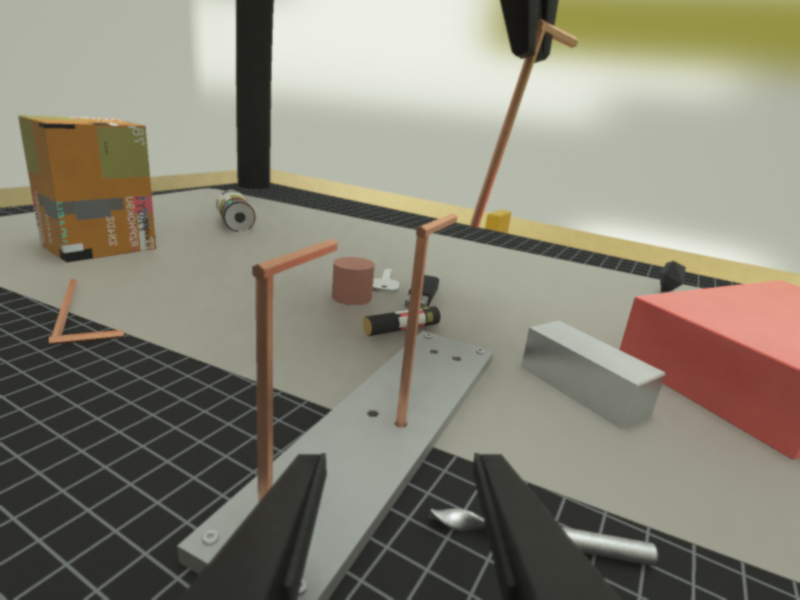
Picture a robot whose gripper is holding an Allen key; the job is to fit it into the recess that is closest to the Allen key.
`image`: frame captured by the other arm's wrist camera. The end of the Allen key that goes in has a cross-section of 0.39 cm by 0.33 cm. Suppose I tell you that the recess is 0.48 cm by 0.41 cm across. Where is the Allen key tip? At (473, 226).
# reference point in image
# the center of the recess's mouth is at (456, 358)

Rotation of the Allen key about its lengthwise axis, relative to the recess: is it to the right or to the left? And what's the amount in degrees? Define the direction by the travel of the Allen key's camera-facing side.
Hard to tell from this view: probably between 49° left and 2° right. A closer look or another angle would help.
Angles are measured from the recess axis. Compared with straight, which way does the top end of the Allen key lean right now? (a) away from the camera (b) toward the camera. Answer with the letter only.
b
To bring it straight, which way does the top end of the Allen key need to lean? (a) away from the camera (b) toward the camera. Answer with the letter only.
a
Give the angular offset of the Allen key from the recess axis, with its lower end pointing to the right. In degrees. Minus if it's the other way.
-9
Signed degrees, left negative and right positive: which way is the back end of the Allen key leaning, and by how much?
+9°
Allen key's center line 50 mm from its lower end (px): (515, 103)
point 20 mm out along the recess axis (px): (462, 319)
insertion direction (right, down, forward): [-0.10, 0.92, 0.37]
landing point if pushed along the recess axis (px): (453, 358)
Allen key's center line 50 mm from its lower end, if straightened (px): (493, 99)
